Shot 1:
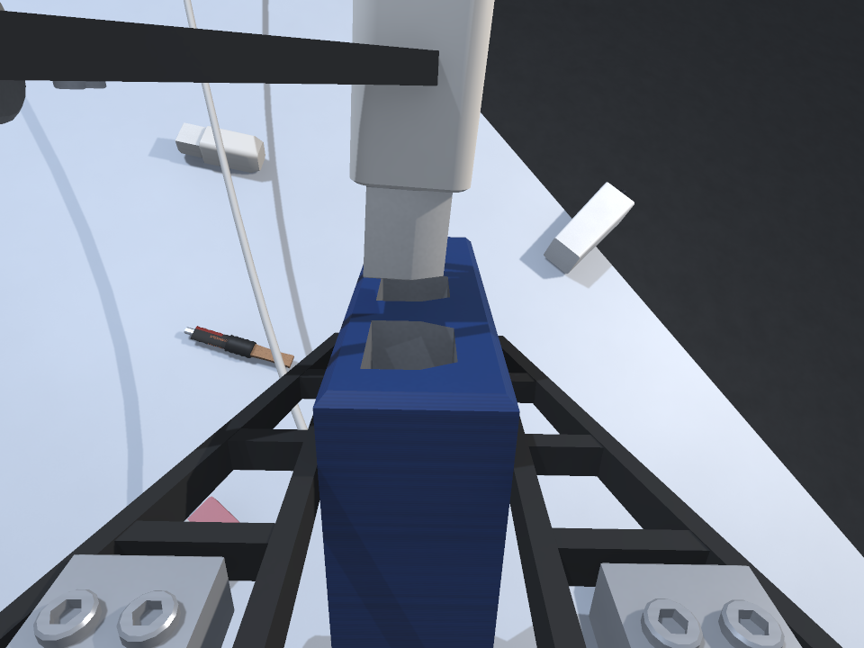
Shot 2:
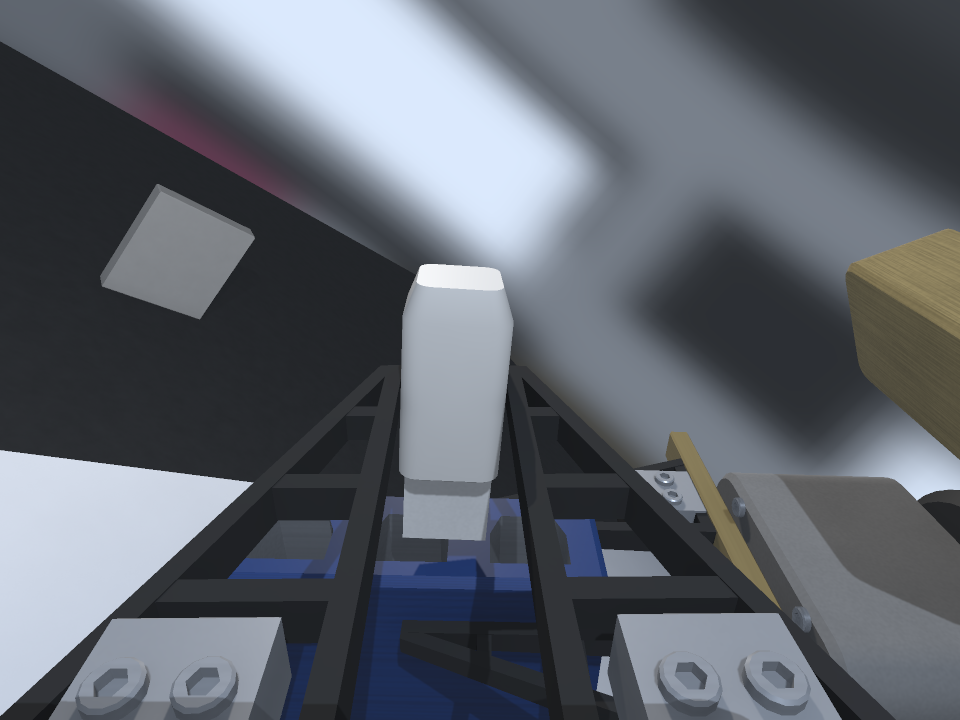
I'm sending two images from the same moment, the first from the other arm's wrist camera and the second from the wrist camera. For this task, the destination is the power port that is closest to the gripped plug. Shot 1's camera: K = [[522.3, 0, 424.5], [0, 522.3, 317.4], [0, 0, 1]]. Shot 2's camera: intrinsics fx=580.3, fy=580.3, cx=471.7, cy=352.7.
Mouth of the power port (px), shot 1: (414, 285)
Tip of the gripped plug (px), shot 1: (403, 262)
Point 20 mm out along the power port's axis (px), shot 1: (415, 190)
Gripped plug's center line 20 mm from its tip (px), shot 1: (411, 155)
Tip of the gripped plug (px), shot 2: (444, 517)
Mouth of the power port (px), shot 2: (410, 536)
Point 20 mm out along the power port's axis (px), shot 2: (406, 467)
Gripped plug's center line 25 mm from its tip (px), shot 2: (451, 419)
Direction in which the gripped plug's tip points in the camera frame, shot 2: [-0.07, 0.92, 0.39]
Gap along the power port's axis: 8 mm
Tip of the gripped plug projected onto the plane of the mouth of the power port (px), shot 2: (445, 543)
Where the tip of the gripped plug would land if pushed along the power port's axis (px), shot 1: (403, 299)
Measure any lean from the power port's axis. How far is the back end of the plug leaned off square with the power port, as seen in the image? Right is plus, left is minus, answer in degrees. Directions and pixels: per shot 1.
4°
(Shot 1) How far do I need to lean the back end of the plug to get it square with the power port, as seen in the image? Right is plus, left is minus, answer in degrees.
-4°
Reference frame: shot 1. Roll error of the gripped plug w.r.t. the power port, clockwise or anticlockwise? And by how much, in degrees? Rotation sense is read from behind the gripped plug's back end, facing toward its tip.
3° anticlockwise
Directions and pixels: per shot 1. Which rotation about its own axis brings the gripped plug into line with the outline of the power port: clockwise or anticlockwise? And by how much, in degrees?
3° clockwise
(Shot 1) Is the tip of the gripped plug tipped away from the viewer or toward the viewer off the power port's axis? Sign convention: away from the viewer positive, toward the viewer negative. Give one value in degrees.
4
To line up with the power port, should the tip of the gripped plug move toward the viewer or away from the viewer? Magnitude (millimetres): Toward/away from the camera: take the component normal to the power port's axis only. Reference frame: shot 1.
8 mm away
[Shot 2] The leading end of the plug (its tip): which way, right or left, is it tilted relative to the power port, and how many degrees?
Left, 4°
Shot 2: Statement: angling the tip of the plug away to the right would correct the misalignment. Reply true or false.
true
